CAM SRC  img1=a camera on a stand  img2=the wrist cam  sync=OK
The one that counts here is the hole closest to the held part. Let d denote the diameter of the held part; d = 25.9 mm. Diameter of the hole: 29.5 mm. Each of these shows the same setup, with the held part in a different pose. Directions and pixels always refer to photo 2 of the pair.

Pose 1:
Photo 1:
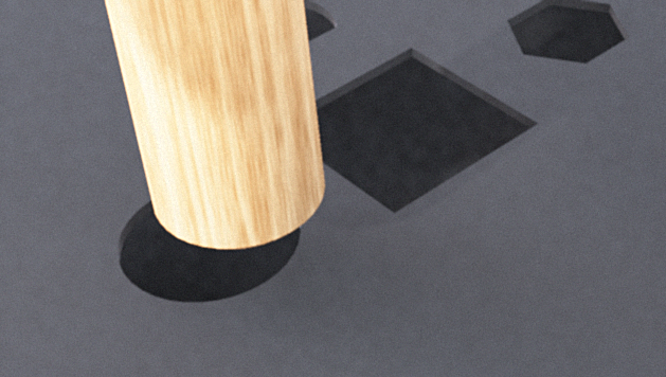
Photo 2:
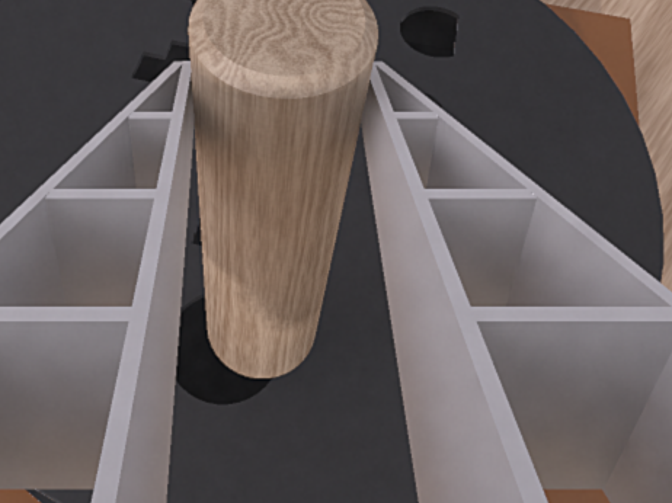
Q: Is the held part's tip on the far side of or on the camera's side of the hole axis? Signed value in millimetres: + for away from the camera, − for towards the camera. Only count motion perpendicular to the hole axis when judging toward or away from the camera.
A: 0
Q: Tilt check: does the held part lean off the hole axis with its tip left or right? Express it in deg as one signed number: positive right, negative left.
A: -1
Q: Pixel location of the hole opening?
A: (223, 344)
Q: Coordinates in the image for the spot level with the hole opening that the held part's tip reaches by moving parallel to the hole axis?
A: (260, 346)

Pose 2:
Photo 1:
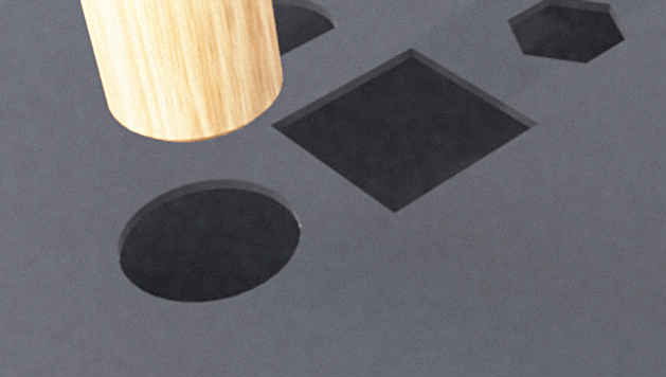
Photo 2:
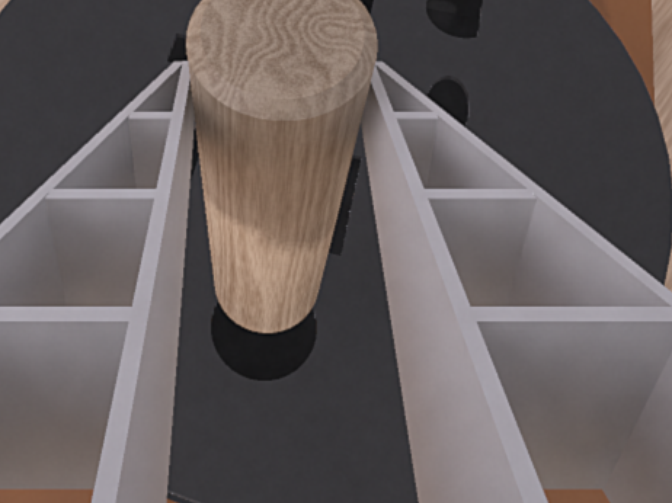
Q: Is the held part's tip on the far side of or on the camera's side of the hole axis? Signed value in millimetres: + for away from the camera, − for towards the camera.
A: +4
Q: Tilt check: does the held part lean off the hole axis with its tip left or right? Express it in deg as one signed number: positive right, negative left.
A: 0
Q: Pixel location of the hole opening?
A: (263, 325)
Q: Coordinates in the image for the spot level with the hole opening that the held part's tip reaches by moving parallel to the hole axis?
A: (264, 312)

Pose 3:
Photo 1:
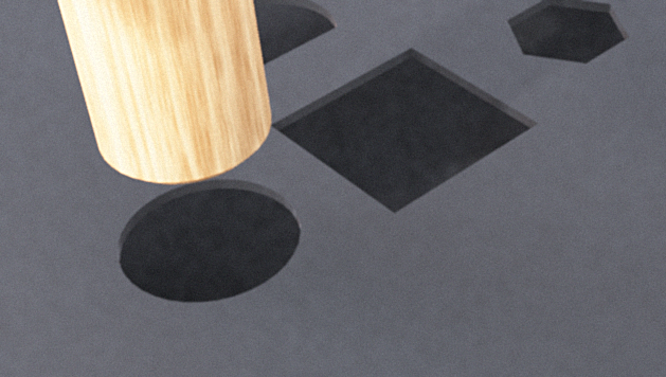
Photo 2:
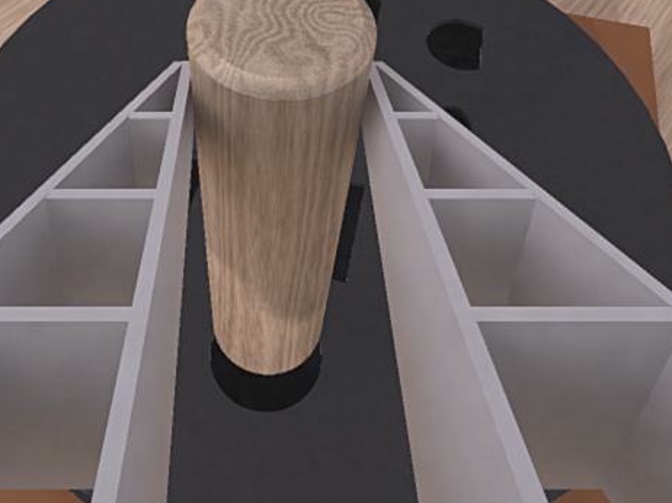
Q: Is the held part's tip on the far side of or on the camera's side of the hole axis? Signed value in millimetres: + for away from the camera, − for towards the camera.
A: 0
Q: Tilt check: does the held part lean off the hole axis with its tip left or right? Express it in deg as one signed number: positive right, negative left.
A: 0
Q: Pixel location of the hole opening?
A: (265, 353)
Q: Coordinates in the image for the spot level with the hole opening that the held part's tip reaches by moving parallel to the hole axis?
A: (265, 353)

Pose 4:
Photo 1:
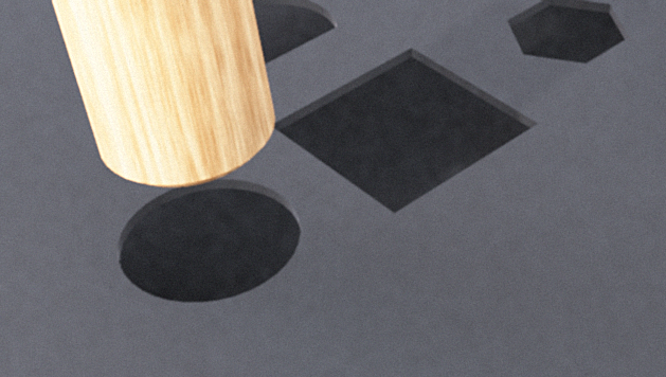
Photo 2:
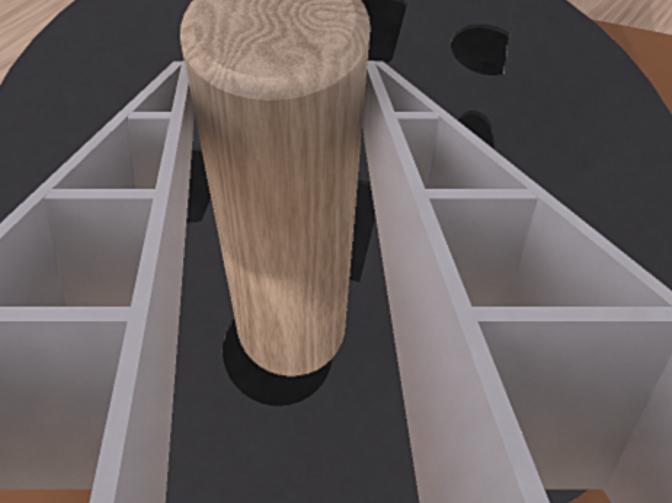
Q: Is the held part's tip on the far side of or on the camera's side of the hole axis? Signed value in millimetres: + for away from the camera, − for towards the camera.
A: -2
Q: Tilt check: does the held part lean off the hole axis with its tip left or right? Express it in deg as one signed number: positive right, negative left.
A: +3
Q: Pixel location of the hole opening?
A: (277, 348)
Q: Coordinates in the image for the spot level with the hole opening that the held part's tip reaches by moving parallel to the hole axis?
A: (288, 358)
